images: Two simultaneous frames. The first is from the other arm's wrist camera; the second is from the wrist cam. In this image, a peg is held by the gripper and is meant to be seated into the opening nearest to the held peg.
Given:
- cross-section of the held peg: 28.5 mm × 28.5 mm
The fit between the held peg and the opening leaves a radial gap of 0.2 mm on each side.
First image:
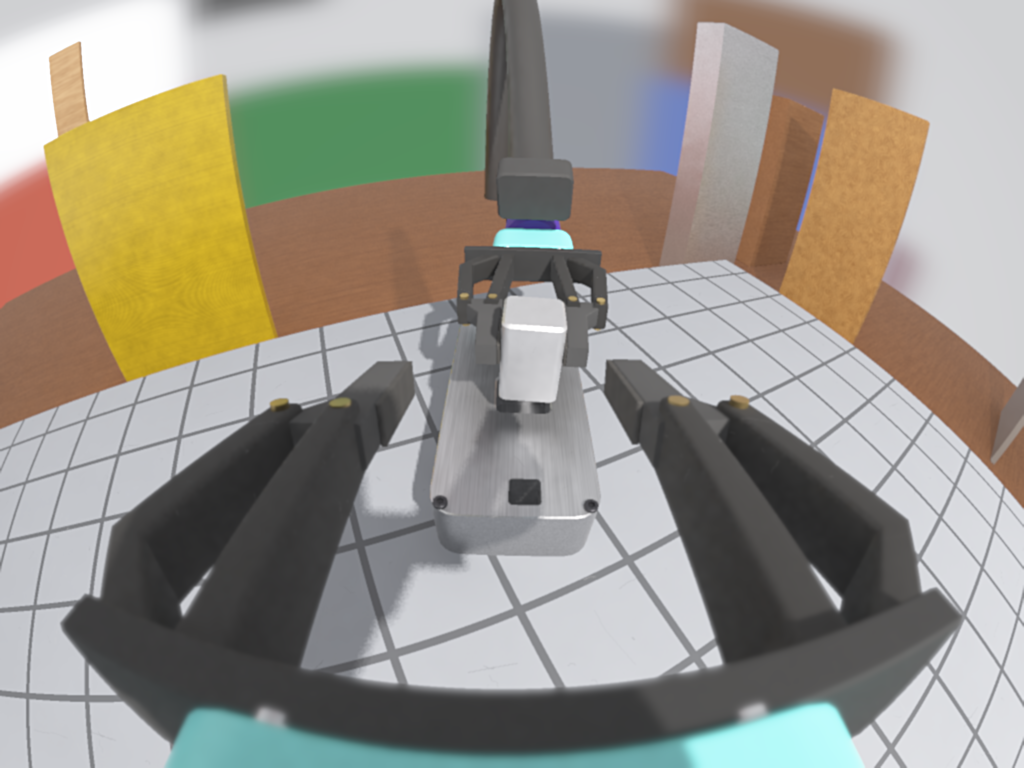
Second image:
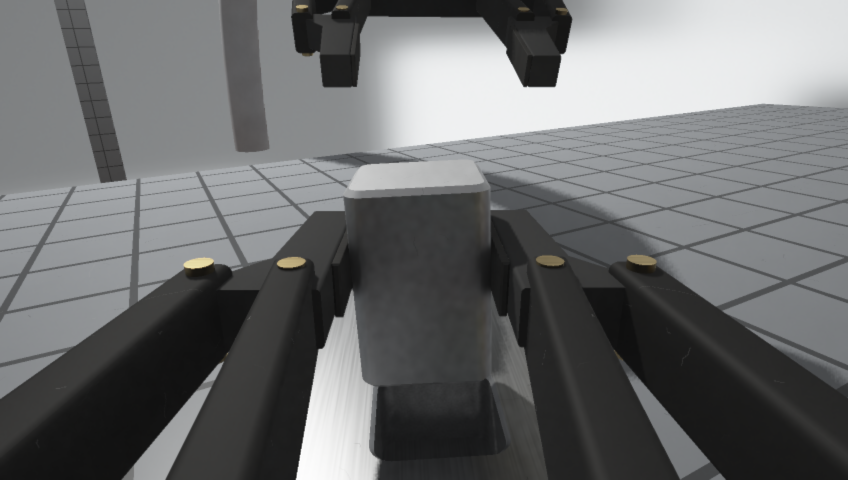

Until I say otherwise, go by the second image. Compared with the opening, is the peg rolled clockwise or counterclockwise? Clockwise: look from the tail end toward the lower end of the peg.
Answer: Clockwise
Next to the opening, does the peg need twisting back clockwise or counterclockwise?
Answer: counterclockwise
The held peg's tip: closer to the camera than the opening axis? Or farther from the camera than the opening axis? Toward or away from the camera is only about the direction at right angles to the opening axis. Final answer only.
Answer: Farther
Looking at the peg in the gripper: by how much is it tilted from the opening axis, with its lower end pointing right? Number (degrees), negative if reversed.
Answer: +1
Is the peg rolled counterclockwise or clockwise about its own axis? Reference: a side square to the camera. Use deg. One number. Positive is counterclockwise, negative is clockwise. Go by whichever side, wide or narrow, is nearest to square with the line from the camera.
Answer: -1
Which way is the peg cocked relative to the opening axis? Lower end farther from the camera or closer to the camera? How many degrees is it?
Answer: 0°
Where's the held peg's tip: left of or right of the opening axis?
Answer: Left
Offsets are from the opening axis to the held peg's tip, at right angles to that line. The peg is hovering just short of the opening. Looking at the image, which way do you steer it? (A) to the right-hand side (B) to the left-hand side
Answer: A
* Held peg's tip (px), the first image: (527, 383)
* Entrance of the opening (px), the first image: (522, 393)
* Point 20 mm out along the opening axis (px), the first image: (525, 364)
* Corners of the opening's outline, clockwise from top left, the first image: (497, 376), (547, 378), (551, 412), (495, 411)
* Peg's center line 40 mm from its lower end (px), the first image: (534, 317)
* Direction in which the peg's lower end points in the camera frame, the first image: [-0.05, 0.76, 0.65]
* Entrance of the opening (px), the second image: (436, 409)
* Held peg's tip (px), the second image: (426, 351)
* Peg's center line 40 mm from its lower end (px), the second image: (417, 189)
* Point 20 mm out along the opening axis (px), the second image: (434, 335)
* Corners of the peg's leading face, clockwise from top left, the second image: (376, 327), (475, 322), (487, 381), (366, 387)
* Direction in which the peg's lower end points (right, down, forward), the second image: [0.05, 0.94, 0.33]
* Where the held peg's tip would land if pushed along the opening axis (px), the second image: (428, 394)
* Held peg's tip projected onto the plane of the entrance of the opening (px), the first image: (526, 401)
